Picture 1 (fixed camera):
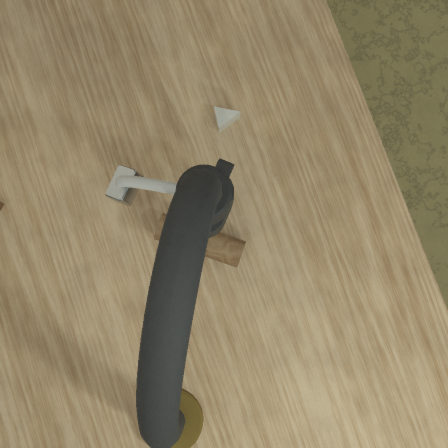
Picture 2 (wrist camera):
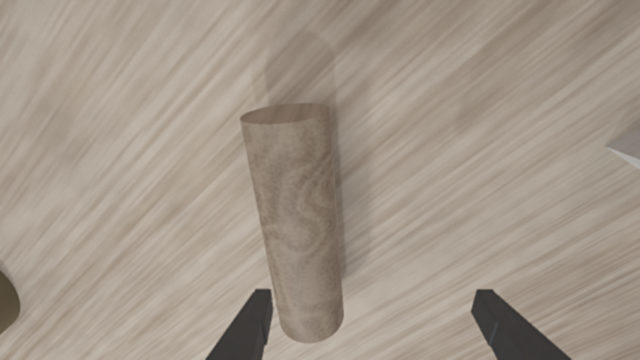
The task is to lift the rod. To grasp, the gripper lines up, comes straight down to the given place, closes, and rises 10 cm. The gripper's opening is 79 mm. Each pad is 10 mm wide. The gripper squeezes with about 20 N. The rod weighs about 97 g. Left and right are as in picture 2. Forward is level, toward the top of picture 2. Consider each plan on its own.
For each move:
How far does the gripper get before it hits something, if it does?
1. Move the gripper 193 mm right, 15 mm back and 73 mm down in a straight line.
About 192 mm
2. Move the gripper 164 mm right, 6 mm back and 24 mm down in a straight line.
All the way
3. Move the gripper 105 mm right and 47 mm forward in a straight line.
All the way
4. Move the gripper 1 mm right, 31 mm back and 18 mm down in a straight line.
All the way
